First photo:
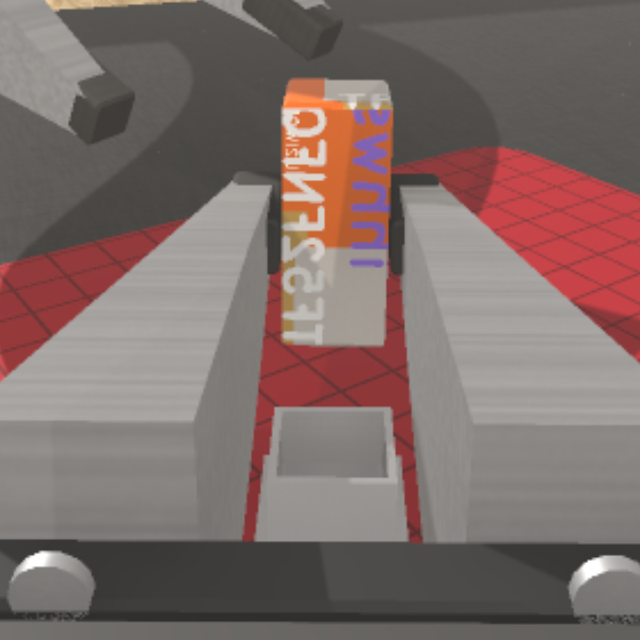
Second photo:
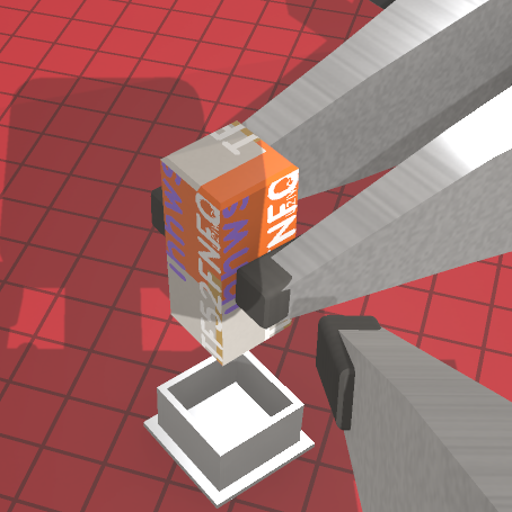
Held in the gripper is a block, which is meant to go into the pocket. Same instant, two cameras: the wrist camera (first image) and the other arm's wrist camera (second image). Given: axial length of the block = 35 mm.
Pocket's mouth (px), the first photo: (332,442)
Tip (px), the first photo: (333,324)
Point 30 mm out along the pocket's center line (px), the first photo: (334,266)
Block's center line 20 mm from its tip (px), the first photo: (335,196)
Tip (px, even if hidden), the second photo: (230,322)
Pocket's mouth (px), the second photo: (229,396)
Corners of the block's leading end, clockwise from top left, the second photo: (176,317), (237,282), (285,326), (223,364)
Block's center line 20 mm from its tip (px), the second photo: (229,236)
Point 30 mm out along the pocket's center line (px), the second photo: (234,280)
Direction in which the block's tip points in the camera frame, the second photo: [0.06, 0.68, 0.73]
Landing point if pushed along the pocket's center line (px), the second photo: (227,397)
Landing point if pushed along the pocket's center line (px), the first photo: (332,440)
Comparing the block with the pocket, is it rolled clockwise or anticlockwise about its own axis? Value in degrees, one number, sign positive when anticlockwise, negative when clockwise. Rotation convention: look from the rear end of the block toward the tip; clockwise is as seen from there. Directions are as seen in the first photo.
0
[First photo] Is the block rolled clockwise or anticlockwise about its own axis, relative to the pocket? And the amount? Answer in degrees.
0°
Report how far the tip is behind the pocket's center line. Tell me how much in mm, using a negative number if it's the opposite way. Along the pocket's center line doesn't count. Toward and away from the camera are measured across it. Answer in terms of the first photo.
0.5
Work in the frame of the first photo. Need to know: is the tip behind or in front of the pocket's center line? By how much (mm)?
0.5 mm behind
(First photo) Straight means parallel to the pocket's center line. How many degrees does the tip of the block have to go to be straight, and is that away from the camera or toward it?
2°, away from the camera
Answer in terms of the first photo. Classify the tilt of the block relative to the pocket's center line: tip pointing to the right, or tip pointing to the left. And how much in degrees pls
1° left
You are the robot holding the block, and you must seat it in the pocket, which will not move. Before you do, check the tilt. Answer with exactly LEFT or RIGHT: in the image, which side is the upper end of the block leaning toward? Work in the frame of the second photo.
LEFT
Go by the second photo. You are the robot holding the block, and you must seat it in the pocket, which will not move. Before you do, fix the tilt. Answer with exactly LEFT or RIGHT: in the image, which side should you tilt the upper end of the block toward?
RIGHT
